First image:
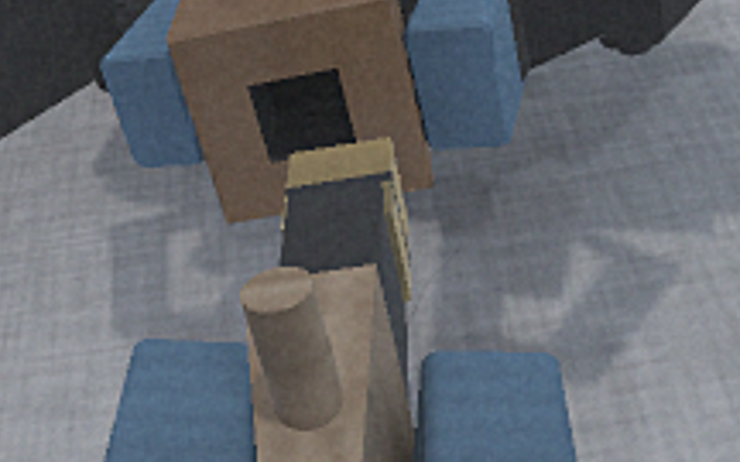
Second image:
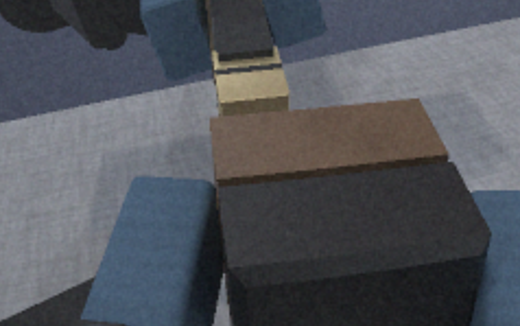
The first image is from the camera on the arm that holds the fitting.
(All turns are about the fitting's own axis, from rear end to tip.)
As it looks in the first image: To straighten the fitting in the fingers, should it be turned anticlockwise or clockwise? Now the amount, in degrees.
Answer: Clockwise, 13°

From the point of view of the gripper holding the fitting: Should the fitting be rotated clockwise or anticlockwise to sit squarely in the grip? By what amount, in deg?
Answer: Clockwise, 13°

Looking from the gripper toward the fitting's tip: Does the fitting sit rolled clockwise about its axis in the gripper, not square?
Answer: No

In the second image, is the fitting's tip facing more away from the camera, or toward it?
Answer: Toward

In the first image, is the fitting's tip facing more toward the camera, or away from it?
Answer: Away

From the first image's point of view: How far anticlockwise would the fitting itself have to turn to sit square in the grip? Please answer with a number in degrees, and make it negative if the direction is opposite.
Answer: -13
